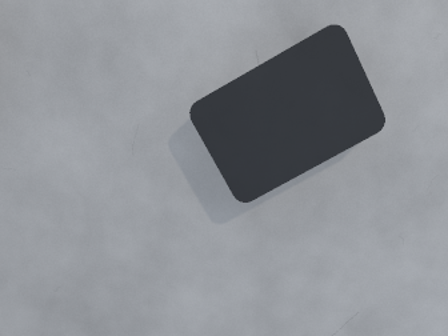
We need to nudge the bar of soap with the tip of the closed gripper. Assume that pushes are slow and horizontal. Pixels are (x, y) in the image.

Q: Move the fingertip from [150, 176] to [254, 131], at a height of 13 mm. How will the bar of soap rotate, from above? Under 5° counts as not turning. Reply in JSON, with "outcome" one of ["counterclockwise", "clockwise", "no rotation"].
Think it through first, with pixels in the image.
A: In the image, it goes mostly right.
The center of mass is at [287, 118].
The push's line passes through the center of mass.
Pushing right, through the center of mass, slides it with almost no turn.
Answer: {"outcome": "no rotation"}
